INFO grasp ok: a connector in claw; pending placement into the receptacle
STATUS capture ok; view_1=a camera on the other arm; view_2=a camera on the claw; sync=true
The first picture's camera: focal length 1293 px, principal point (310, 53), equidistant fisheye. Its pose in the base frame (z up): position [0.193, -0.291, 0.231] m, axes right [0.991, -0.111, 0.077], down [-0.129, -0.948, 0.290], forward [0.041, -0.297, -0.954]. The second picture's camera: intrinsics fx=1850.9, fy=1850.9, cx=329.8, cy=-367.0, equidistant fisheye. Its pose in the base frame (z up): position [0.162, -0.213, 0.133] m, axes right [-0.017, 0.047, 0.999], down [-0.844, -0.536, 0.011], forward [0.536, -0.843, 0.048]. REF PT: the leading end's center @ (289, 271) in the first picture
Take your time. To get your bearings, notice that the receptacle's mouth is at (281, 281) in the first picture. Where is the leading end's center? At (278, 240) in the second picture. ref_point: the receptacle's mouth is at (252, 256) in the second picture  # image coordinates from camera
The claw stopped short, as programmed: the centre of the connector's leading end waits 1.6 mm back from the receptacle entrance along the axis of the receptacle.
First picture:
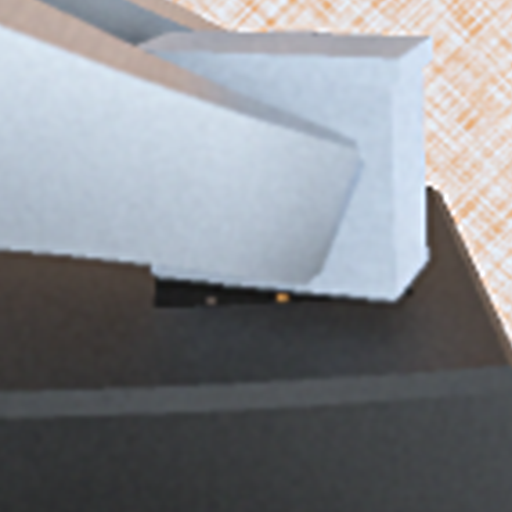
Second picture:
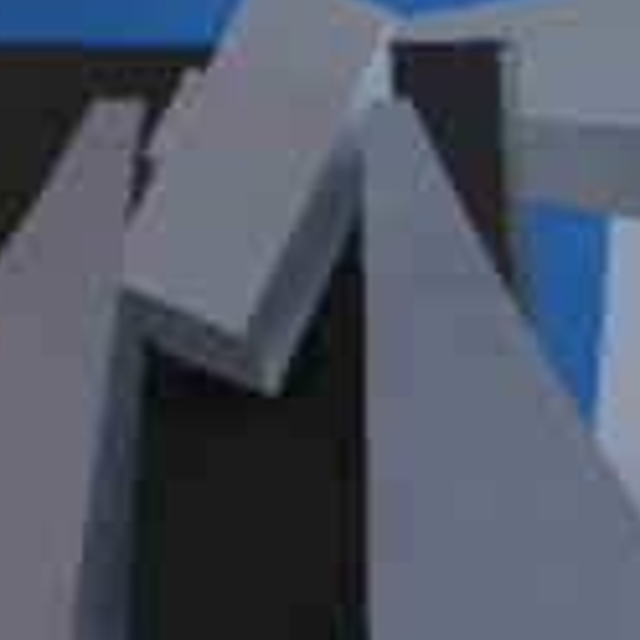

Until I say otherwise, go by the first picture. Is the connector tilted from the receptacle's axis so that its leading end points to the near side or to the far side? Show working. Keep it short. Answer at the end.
If it were straight, the connector would be seen about 66° from end-on
It's seen about 69° from end-on
Its rear end leans 69 - 66 = 3° to the far side, so its leading end points to the near side
=> near side
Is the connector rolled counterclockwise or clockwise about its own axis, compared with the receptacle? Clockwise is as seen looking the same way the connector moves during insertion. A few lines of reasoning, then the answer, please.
Across its leading end, its midline runs from (175, 260) to (412, 282)
Matched to the receptacle, that would run from (162, 278) to (416, 263)
So it's rolled about 24° clockwise
=> clockwise
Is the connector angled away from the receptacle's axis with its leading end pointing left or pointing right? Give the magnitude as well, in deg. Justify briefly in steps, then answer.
Leading end at (289, 271)
10 mm back along its center line: (283, 156)
If it were straight, that would be at (284, 157)
The difference has a component of 0.8 px left
At about 12.5 px/mm, that's 0.8 / 12.5 = 0.1 mm
Its rear end leans asin(0.1 / 10) = 1° that way, so its leading end points right
=> right, 1 deg
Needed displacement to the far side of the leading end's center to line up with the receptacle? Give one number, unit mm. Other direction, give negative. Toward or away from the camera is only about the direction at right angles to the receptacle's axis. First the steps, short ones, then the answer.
The first picture: leading end at (289, 271), receptacle at (281, 281)
The second picture: leading end at (278, 240), receptacle at (252, 256)
Let g be the gap along the axis, d the offset away from the first picture's camera, and s the offset to the right in the first picture
s ≈ 0.8 mm
In the first picture it looks 0.7 mm out along the axis: 0.91 g + 0.41 d = 0.7
In the second picture it looks 1.9 mm across the axis (right is positive): -0.98 d + 0.18 s = 1.9
Solving: g = 1.6 mm, d = -1.8 mm
=> 1.8
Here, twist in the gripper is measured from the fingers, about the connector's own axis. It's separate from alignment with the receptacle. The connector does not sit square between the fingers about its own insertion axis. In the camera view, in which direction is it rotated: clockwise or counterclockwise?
Clockwise
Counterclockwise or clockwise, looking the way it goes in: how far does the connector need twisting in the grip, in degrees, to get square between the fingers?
counterclockwise, 24 degrees
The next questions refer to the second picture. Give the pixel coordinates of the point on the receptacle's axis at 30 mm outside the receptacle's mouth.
(227, 91)
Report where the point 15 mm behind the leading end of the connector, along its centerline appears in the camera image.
(258, 166)
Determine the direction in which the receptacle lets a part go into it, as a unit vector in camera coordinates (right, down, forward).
[0.01, 0.60, 0.80]
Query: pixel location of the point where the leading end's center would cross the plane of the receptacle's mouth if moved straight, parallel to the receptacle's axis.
(279, 247)
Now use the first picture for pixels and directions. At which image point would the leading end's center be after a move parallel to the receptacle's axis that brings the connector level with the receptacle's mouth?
(290, 289)
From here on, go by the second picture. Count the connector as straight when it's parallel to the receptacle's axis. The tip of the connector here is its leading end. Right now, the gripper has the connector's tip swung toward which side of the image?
Right
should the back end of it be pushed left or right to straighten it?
right
